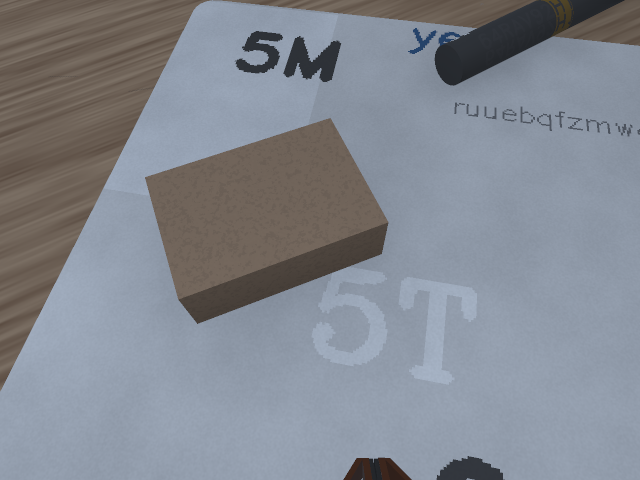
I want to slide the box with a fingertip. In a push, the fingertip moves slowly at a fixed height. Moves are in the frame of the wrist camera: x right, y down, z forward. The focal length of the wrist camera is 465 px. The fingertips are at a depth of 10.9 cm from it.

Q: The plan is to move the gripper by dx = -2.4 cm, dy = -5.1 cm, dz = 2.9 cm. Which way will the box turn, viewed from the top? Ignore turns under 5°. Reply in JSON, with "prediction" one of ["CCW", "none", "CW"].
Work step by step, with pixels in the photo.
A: The push goes from (373, 466) to (279, 245).
In the photo, it goes mostly up.
The center of mass is at (266, 216). Projected to the push's height, it's at (265, 210).
The push's line passes through the center of mass.
Pushing up, through the center of mass, slides it with almost no turn.
Answer: {"prediction": "none"}

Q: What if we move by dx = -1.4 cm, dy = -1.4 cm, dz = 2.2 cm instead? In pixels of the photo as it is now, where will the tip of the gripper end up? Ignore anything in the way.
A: (315, 377)

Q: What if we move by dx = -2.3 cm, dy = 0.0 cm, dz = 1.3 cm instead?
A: (281, 442)
